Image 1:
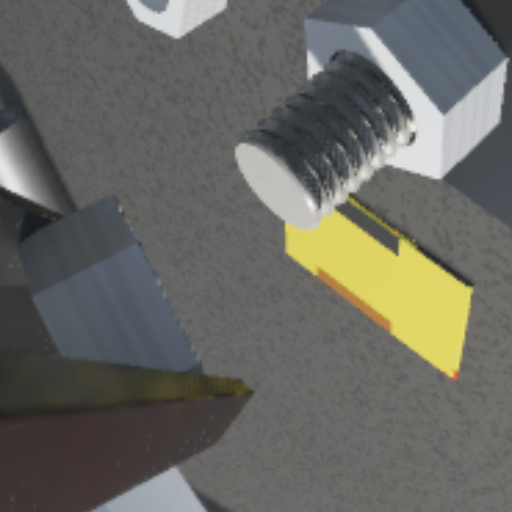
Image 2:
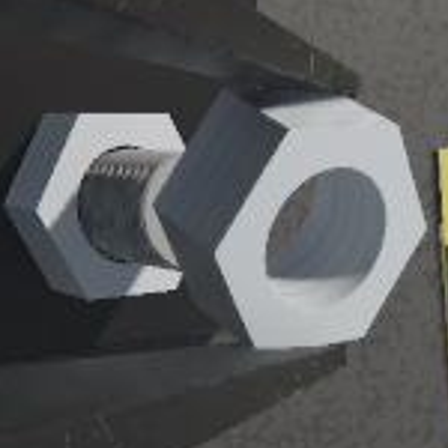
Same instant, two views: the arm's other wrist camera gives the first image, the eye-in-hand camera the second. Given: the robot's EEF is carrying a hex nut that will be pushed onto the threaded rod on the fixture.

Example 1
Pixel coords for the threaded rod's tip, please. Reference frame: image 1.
(273, 187)
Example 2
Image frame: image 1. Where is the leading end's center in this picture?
(166, 302)
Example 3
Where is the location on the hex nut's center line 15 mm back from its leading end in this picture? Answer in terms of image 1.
(80, 347)
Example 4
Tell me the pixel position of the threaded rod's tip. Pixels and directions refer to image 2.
(192, 212)
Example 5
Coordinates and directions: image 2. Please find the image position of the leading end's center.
(259, 195)
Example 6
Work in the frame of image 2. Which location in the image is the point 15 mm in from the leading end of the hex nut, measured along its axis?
(319, 234)
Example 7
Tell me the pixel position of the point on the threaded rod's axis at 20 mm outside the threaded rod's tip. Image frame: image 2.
(256, 220)
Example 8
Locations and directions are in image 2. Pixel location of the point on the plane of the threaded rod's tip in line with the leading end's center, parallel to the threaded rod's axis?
(169, 187)
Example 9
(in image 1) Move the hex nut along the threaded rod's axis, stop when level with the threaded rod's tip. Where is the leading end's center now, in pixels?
(289, 187)
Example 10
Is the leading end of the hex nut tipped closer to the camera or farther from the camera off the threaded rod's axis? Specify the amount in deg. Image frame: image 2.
Closer, 4°
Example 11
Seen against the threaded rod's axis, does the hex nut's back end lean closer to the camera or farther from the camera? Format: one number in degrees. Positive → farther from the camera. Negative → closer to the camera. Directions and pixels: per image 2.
4
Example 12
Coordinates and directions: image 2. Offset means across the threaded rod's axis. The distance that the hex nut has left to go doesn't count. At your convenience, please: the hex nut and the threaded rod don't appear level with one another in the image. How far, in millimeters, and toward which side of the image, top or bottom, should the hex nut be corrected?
Toward the bottom, 3.7 mm
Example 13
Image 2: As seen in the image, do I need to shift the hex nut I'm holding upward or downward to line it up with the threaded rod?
downward
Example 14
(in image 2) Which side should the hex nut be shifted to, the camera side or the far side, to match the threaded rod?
The far side, 4.7 mm.
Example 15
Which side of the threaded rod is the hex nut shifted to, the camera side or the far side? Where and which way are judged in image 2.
The camera side, 4.7 mm.
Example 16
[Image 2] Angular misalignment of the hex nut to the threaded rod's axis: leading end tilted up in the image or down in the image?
Up
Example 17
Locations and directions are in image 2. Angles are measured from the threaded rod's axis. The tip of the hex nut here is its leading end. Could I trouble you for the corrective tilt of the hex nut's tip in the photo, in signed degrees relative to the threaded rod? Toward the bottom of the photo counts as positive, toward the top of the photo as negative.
+18°
